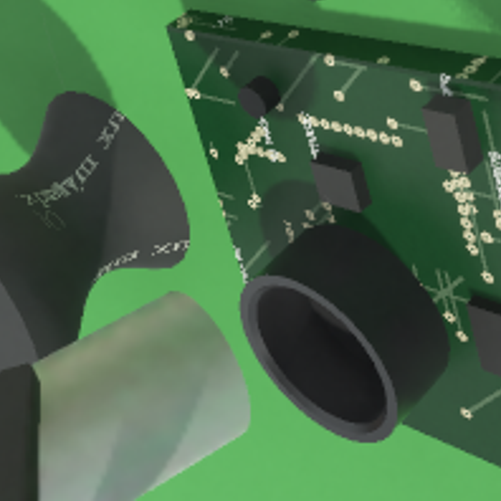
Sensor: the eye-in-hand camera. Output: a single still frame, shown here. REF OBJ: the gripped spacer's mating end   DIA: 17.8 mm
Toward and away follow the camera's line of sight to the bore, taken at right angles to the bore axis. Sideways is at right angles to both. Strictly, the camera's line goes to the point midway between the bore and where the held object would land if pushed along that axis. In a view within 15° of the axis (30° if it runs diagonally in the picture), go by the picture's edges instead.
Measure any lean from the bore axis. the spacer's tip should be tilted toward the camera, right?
no
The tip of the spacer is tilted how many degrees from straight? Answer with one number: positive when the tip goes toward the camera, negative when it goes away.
+3°
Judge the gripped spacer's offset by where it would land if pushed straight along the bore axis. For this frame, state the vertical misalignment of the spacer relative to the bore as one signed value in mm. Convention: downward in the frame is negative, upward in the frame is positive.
+9 mm
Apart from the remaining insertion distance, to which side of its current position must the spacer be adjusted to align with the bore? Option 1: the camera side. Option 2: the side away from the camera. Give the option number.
2
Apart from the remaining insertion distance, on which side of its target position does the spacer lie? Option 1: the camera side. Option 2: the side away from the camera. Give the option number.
1
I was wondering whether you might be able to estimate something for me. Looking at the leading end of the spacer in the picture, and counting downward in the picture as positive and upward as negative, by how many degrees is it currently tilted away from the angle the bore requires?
+12°
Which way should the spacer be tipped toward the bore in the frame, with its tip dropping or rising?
rising
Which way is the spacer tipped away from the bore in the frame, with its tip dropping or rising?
dropping
